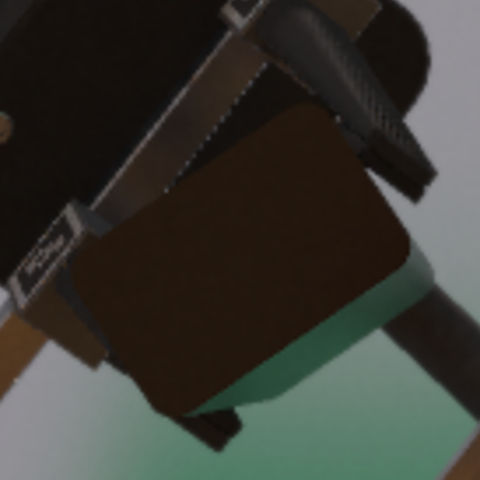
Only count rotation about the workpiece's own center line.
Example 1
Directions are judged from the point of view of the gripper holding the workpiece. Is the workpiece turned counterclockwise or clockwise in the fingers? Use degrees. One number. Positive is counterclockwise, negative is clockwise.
+17
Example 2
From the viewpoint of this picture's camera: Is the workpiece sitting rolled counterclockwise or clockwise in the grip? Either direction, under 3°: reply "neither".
clockwise
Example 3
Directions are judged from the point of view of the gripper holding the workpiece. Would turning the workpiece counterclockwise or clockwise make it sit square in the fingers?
clockwise
